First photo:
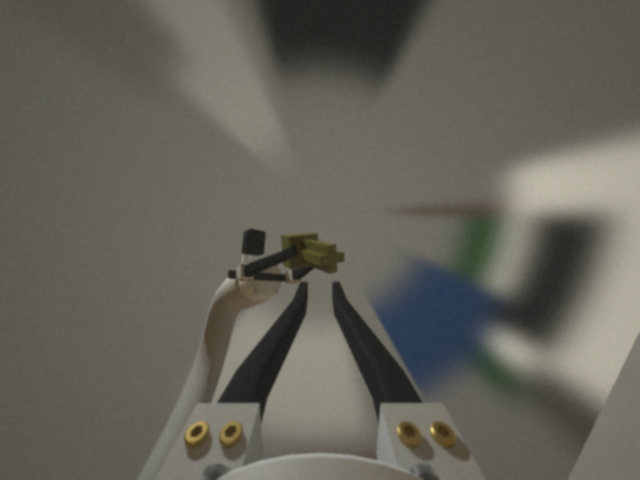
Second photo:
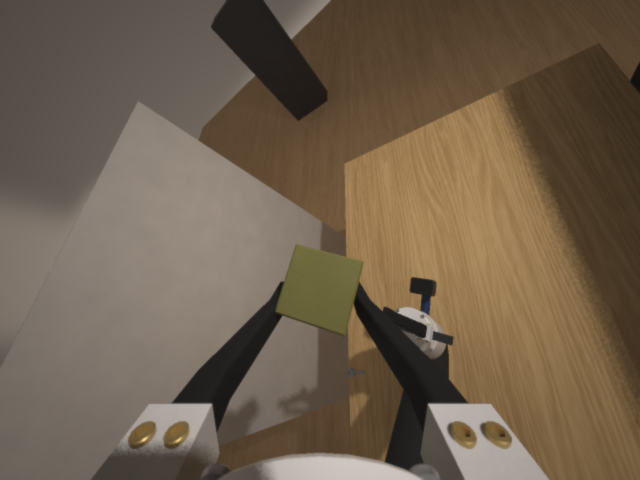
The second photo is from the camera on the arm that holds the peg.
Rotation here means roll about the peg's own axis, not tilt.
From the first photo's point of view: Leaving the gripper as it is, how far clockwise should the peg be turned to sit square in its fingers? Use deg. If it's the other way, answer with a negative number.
+16
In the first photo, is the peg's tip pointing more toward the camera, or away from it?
Toward
